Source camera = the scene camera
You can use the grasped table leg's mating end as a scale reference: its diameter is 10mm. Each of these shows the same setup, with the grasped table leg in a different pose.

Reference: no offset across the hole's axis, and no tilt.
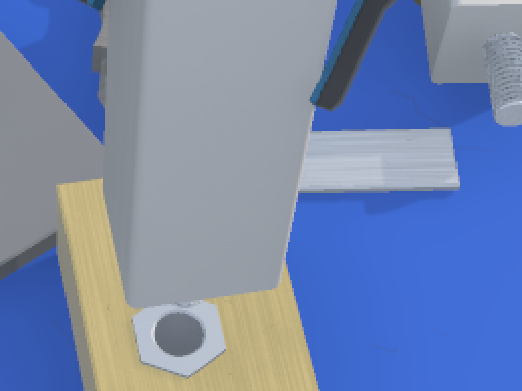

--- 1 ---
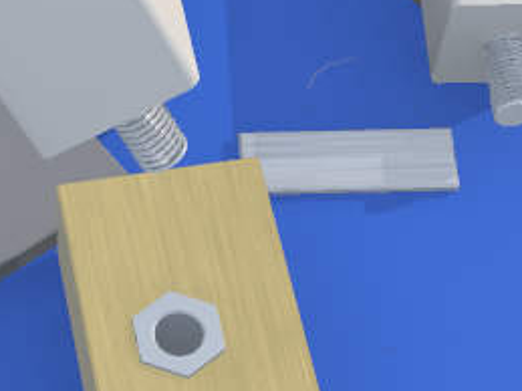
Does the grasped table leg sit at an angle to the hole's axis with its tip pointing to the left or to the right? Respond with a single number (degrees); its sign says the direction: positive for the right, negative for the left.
30
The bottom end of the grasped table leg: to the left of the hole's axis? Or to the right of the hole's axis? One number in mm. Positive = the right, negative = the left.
-6.4
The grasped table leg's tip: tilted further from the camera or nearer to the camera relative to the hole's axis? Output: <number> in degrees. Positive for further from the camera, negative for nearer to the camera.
-11

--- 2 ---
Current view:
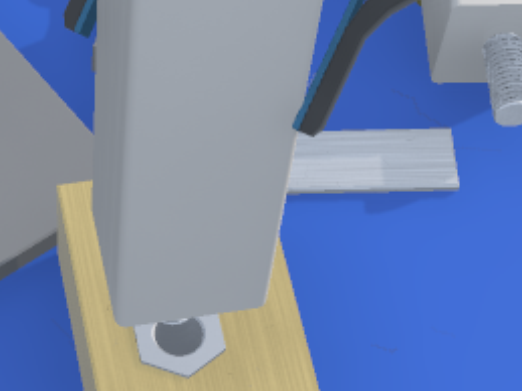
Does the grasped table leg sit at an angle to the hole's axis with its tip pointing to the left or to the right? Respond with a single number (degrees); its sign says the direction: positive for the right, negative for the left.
0
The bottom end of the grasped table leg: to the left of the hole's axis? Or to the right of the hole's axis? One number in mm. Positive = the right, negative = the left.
-2.0
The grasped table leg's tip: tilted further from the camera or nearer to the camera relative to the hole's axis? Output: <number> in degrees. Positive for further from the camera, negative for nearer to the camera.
0

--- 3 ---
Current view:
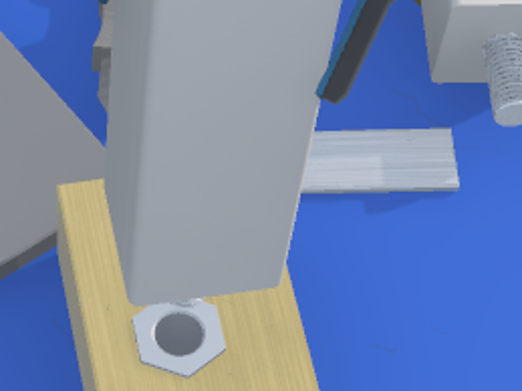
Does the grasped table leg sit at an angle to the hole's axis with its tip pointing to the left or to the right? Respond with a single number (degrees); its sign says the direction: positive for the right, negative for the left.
0
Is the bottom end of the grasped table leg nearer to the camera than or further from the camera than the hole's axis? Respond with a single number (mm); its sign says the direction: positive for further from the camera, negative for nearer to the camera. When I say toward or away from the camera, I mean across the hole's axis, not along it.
0.1
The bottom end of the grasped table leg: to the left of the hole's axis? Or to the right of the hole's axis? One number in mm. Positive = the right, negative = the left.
0.1
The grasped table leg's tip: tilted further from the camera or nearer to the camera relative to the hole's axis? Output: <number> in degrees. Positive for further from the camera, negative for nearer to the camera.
-1

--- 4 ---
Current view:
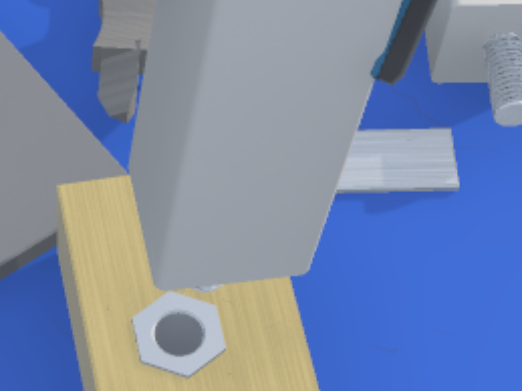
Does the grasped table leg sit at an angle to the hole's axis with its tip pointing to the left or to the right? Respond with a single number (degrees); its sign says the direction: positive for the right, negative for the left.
-4
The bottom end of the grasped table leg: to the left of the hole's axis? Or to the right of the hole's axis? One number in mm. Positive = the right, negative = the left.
3.6

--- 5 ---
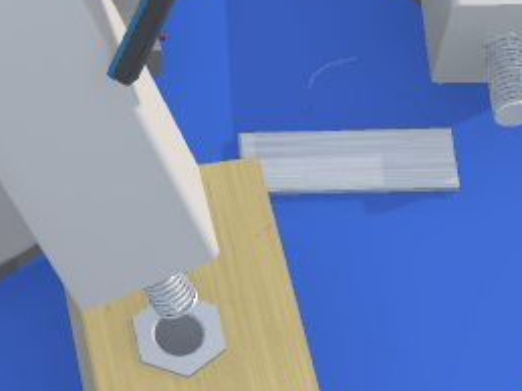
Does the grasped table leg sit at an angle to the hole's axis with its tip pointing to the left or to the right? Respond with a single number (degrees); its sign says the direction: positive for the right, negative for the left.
25
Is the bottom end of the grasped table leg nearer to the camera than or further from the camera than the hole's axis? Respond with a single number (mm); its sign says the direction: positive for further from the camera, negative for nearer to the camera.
1.5
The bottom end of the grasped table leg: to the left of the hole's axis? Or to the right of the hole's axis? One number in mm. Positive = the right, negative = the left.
-1.1
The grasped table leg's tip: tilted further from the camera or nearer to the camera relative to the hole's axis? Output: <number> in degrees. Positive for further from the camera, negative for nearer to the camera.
-11

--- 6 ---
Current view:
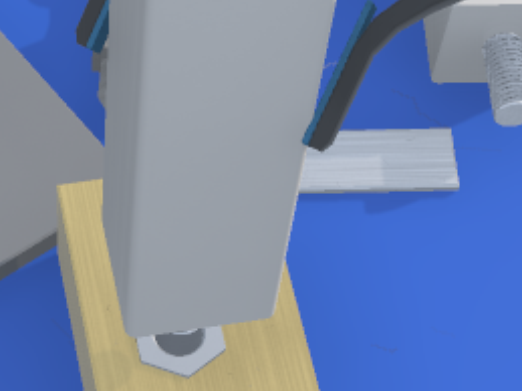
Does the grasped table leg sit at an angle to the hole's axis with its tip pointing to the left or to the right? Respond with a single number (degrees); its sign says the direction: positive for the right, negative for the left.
0
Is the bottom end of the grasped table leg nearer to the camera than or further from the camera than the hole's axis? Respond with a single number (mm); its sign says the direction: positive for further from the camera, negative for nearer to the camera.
0.1
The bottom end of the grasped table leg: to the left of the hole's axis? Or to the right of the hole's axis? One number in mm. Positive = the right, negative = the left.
0.1
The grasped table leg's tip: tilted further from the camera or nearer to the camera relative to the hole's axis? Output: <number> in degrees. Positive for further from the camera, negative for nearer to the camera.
0

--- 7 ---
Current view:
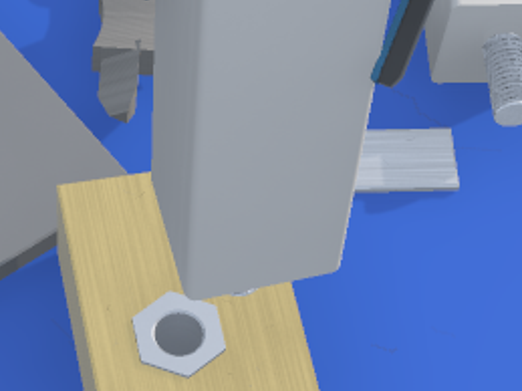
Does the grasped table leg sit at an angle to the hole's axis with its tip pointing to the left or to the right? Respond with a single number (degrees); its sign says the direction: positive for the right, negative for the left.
2
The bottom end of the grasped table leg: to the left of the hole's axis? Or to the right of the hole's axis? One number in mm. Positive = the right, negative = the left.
10.8
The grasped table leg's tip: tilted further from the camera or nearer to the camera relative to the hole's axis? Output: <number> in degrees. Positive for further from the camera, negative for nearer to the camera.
1
